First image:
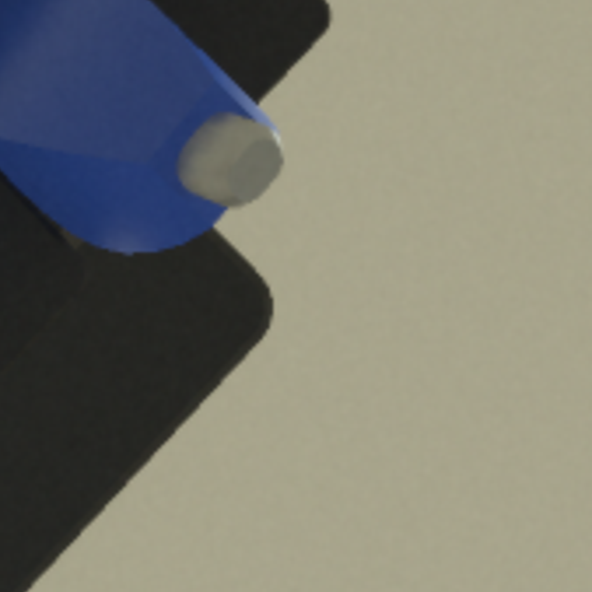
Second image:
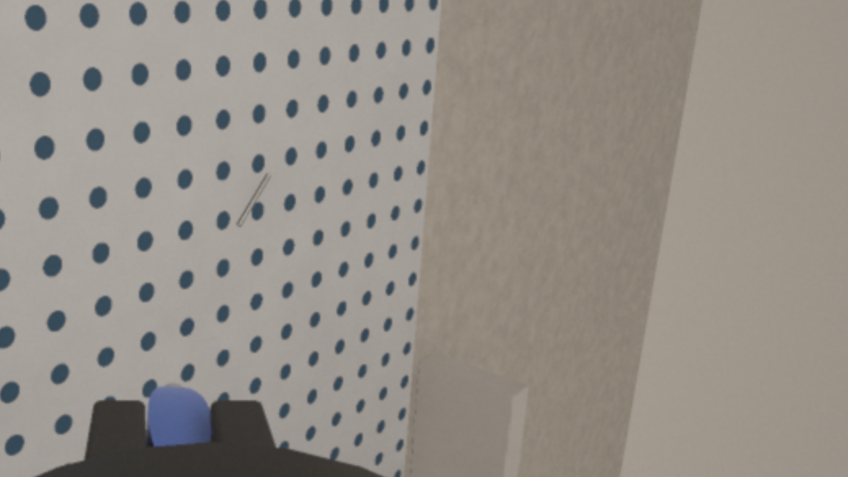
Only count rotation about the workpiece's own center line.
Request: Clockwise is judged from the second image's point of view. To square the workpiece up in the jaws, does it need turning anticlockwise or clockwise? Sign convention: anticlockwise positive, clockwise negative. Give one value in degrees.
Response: 4
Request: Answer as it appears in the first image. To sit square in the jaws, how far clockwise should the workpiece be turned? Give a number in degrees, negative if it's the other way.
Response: 4
